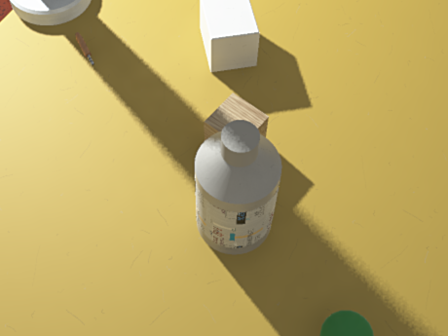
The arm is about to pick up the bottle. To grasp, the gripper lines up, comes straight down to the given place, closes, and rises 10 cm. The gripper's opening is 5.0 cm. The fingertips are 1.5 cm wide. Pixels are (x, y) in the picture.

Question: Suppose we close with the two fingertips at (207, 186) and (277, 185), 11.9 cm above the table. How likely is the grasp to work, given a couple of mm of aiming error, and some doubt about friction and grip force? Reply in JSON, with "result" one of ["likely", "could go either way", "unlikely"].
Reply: {"result": "unlikely"}
